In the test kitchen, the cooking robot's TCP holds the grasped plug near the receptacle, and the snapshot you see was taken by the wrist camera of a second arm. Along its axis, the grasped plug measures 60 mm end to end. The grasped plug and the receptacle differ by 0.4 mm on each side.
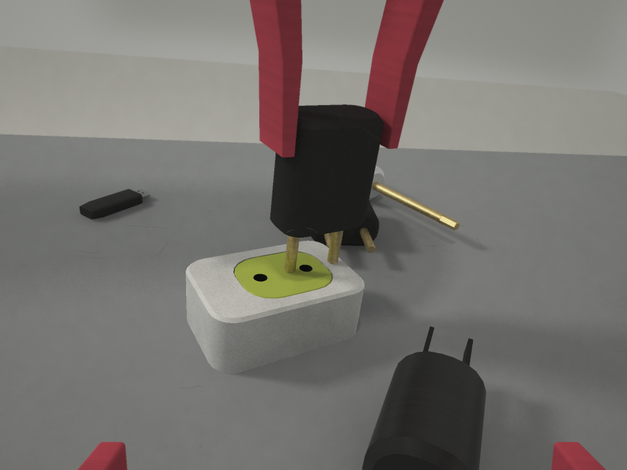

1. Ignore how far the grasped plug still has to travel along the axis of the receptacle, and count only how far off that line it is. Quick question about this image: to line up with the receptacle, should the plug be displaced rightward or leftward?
It should be displaced leftward.
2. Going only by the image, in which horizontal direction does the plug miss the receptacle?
Rightward
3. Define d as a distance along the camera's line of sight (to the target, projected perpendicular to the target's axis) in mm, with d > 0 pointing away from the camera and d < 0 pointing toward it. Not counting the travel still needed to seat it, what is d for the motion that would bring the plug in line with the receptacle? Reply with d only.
-7
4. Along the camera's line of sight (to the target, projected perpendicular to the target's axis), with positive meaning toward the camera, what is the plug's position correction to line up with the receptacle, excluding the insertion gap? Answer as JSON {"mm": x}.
{"mm": 7}
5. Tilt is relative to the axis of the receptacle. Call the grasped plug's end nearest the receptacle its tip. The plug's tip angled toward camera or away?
away
